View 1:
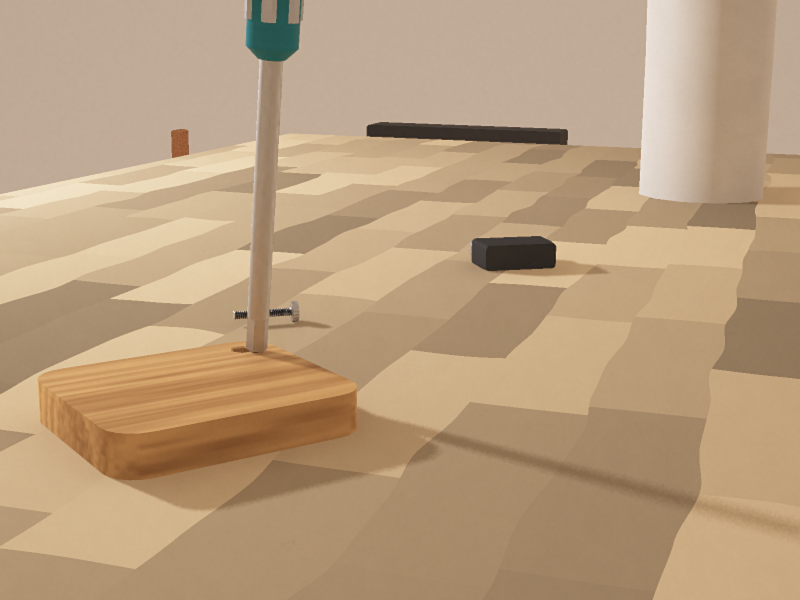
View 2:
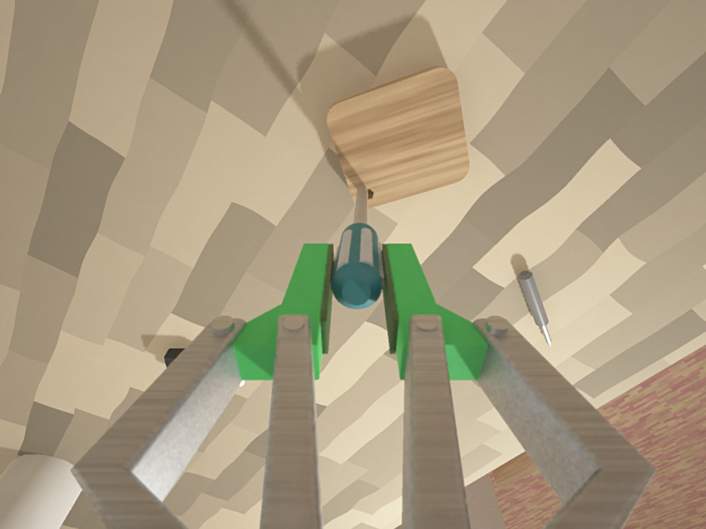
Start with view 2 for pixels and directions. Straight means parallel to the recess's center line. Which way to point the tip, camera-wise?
Toward the camera.
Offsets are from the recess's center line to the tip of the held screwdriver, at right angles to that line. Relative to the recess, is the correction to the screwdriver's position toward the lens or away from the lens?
Away from the lens
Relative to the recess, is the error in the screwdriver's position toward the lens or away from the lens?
Toward the lens
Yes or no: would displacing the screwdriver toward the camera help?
No
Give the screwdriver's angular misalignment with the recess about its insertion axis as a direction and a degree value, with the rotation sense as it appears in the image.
clockwise 18 deg
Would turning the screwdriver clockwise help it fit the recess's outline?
No.
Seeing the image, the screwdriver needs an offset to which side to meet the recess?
The right
